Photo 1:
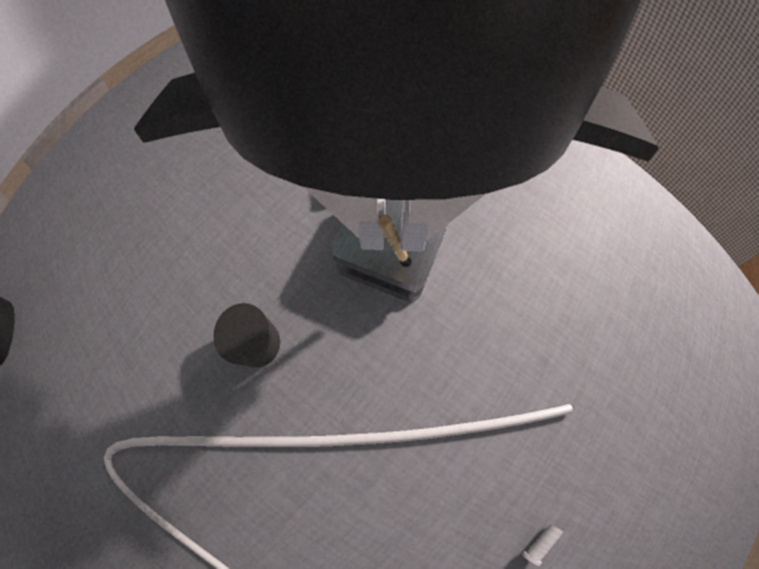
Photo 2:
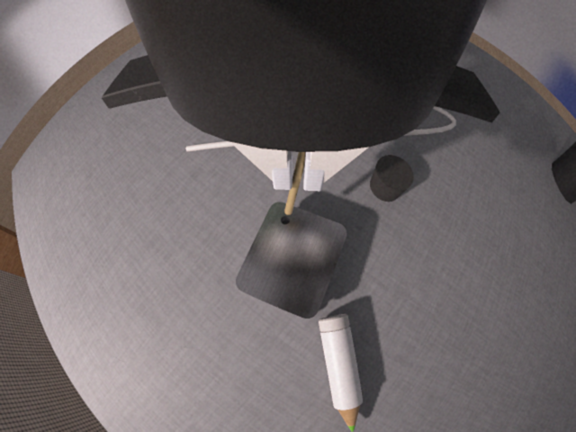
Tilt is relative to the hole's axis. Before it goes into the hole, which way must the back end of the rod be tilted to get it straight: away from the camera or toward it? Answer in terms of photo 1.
The back end must be tilted 16° away from the camera.
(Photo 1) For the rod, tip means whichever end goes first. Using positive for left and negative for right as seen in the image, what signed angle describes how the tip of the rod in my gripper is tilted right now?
-8°
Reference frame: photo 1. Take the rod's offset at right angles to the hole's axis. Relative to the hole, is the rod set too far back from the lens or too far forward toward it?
Too far forward toward the lens, 1.9 mm.
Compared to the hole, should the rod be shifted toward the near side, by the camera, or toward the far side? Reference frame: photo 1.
Toward the far side, 1.9 mm.
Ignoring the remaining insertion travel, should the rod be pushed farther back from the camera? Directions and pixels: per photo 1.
Yes.
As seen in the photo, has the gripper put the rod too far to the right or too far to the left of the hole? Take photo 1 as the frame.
It has put it too far to the left.
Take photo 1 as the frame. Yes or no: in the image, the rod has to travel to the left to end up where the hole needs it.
No
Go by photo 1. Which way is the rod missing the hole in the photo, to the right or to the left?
It's missing it to the left.
